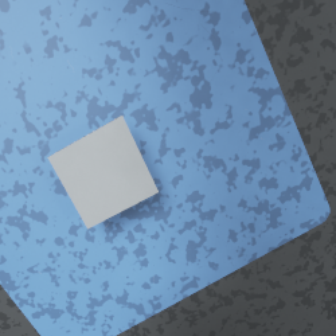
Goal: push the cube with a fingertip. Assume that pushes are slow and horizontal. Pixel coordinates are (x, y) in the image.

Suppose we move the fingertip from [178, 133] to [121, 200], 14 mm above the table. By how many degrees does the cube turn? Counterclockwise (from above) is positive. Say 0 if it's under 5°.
-46
